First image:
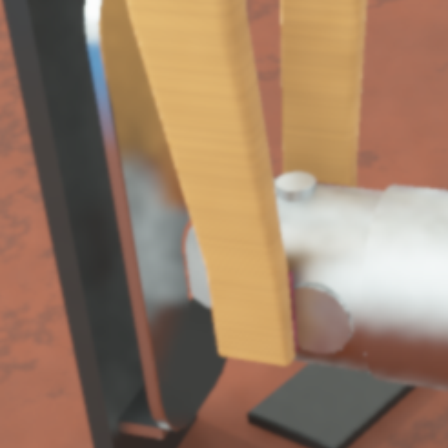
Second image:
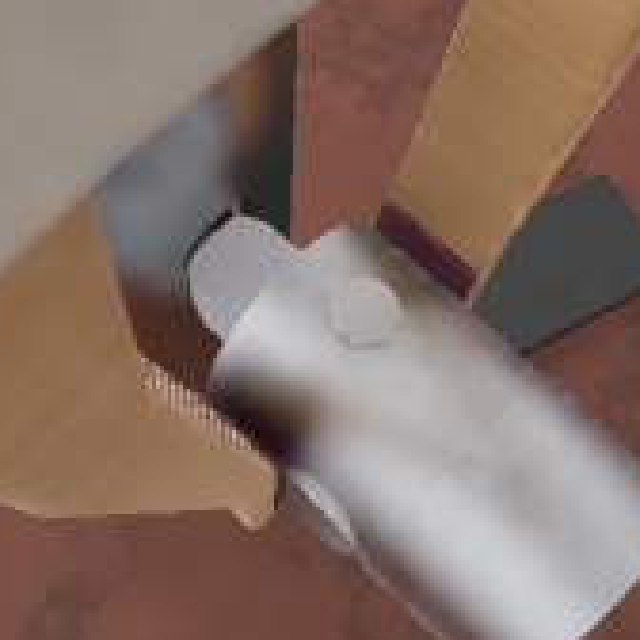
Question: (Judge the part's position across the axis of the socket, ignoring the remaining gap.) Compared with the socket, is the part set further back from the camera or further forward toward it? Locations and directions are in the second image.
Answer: Further forward

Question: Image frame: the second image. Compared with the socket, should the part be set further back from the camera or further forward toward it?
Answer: Further back

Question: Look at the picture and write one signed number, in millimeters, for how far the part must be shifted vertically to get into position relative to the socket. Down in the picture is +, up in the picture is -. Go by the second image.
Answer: -1.2 mm

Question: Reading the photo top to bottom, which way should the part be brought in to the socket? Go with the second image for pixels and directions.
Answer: Toward the top
